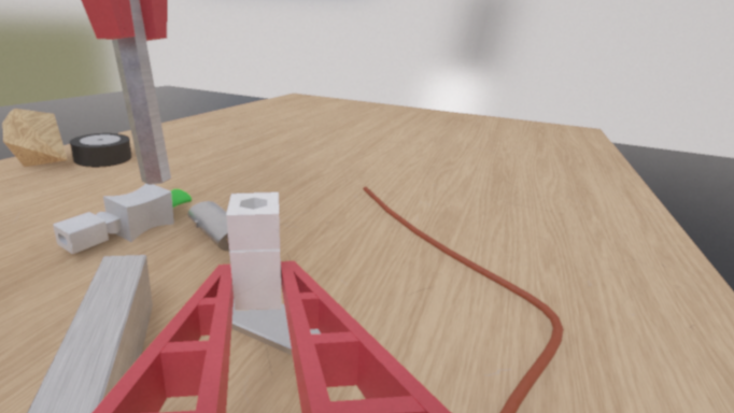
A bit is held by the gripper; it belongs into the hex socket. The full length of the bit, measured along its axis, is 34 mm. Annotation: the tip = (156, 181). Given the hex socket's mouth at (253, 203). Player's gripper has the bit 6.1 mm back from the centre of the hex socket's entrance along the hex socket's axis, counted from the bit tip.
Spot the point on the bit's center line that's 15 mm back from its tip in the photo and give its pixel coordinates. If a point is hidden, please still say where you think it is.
(141, 104)
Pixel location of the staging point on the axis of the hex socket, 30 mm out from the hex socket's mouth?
(245, 49)
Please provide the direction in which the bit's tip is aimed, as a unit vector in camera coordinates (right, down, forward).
[0.08, 0.92, 0.37]
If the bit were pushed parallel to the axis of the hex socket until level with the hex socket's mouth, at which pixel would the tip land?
(161, 208)
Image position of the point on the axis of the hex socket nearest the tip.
(252, 175)
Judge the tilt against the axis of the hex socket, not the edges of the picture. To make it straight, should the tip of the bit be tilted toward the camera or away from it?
The tip should be tilted 4° away from the camera.
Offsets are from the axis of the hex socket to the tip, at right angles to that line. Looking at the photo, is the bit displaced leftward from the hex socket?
Yes
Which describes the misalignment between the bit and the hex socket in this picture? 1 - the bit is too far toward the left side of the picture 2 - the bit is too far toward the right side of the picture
1
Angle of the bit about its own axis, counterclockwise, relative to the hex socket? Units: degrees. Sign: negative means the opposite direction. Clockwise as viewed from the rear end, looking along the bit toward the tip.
-21
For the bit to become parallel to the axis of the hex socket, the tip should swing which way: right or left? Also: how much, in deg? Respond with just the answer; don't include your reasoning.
Left, 2°
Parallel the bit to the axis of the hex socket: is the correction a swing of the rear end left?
No
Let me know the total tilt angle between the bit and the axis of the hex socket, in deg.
4°
